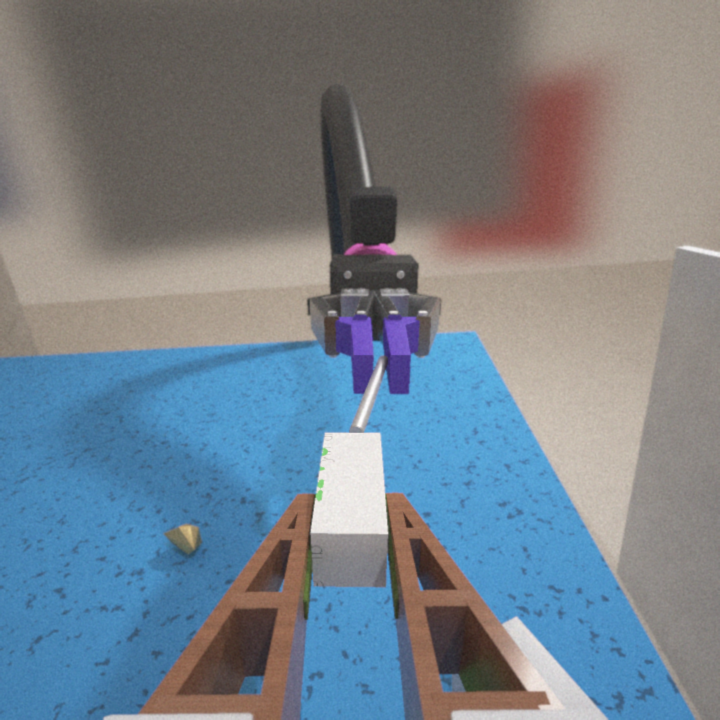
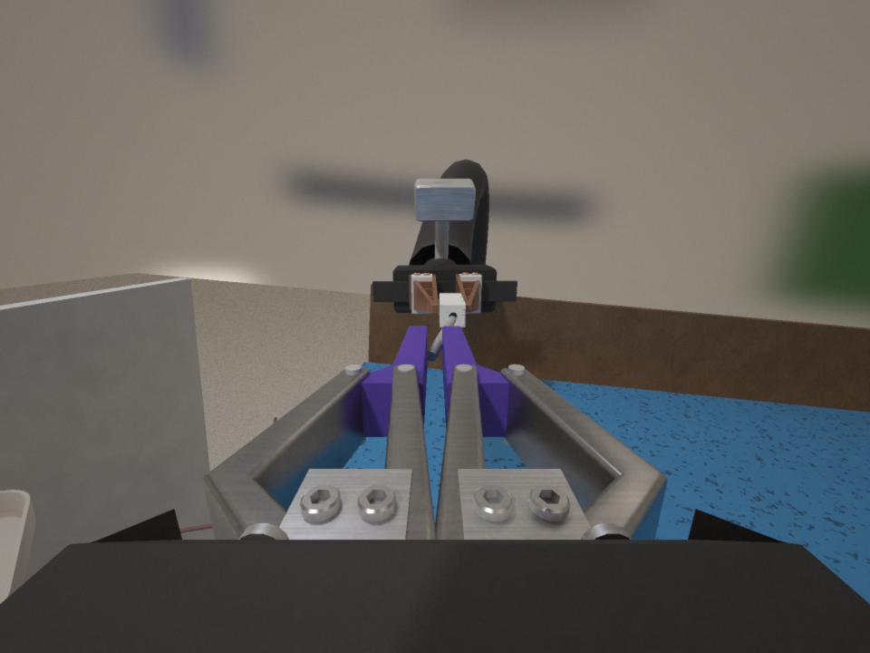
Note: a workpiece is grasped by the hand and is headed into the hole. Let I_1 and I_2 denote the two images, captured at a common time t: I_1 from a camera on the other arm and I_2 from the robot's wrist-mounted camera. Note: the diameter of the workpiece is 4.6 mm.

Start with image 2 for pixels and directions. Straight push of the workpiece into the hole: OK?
Not yet. Swing the workpiece's rear end 10° to the right, pivoting on its tip. Move the workpiece 1.1 mm to the right and 0.8 mm toward the bottom of the picture. Then push it straight in.

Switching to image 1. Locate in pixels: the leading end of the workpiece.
(356, 432)

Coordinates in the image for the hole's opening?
(351, 455)

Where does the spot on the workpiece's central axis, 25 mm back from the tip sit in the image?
(369, 397)

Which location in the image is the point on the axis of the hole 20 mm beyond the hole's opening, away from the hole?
(353, 420)

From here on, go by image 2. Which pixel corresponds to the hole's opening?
(453, 316)

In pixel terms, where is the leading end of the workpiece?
(452, 319)

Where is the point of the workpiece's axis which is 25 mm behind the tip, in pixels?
(445, 331)

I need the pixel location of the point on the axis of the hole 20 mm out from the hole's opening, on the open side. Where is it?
(455, 324)

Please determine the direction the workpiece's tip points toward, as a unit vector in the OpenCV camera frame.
[0.18, -0.25, 0.95]

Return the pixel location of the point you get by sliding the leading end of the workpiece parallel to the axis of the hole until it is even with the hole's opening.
(451, 315)

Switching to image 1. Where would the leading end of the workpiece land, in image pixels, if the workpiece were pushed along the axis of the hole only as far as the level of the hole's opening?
(355, 453)

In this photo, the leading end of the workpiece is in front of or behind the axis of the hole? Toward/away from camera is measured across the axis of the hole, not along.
In front
